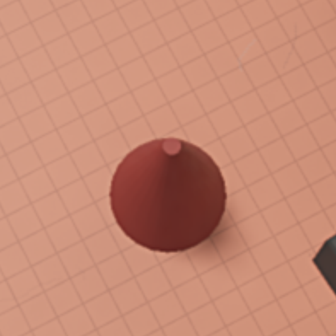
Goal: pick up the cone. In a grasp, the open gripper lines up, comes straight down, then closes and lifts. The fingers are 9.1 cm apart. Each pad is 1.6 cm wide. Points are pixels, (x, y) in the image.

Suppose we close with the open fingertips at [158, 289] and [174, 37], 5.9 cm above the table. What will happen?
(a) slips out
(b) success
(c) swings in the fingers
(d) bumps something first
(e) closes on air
b
